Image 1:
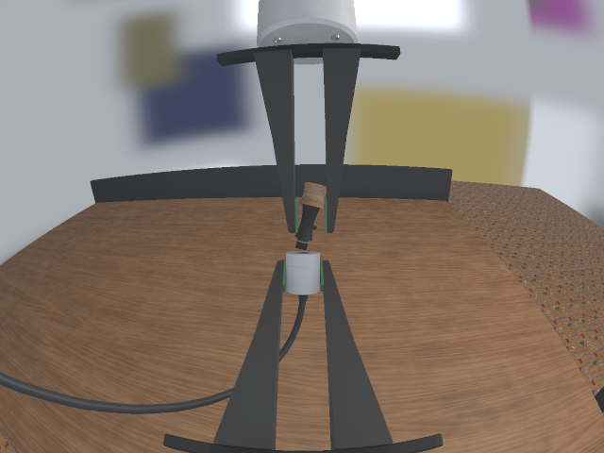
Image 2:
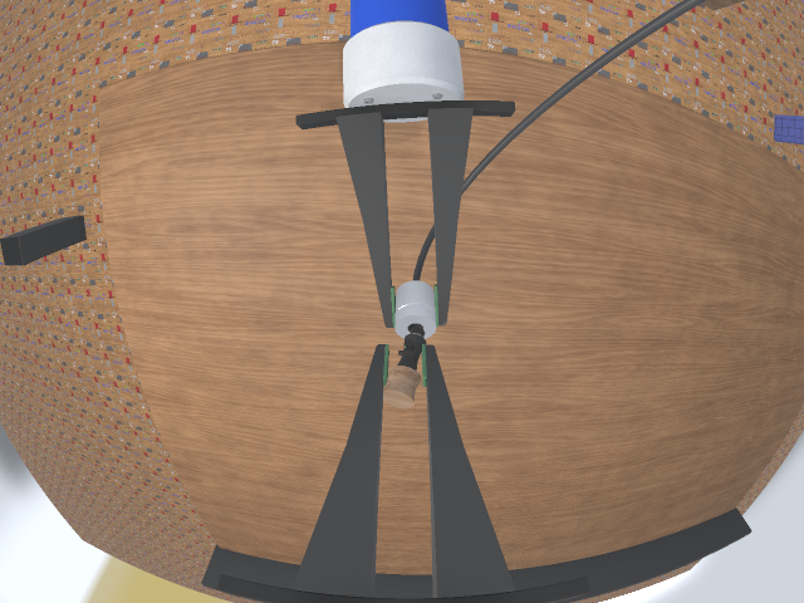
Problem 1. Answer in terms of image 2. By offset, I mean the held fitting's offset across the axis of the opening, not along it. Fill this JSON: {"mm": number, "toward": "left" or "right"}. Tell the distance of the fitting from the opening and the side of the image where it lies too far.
{"mm": 1, "toward": "right"}
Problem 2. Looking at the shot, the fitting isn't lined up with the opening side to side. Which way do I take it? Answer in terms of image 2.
Left
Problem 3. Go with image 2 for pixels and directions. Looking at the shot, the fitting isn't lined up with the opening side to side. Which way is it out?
Right
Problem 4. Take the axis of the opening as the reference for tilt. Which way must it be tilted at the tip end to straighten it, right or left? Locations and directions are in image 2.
left
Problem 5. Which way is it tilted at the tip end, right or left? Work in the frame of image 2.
right
